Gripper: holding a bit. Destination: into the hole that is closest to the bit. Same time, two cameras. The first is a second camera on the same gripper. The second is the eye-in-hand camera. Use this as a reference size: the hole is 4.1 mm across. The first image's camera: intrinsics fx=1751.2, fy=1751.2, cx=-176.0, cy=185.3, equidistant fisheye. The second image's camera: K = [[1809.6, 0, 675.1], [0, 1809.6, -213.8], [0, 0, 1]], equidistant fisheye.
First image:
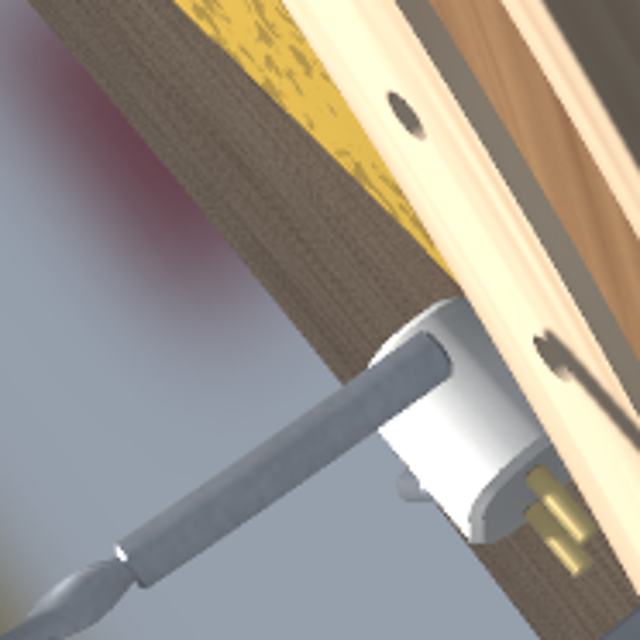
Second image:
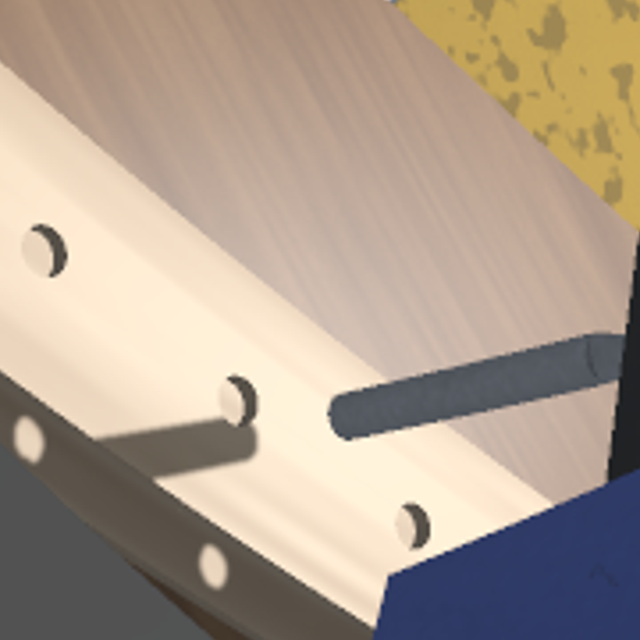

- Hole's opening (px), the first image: (551, 359)
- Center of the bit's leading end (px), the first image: (439, 350)
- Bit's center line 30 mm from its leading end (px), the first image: (74, 604)
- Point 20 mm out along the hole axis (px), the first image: (325, 536)
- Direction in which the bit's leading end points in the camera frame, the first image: [0.83, -0.56, -0.02]
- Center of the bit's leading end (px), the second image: (342, 417)
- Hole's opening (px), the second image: (238, 400)
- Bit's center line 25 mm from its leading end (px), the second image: (590, 360)
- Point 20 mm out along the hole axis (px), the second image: (412, 359)
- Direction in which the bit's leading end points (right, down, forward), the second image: [-0.80, 0.37, 0.48]
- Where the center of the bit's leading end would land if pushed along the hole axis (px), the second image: (290, 428)
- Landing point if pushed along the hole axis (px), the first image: (510, 294)
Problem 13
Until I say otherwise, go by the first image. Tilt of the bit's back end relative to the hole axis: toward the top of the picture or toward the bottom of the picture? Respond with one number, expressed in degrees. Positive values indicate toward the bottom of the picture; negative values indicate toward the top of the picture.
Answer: -2.1
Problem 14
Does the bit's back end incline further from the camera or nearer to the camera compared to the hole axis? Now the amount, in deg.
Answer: Further, 0.6°
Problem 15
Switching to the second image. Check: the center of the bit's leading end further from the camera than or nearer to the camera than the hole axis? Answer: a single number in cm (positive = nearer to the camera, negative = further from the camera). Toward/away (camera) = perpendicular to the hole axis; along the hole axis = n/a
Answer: -0.46
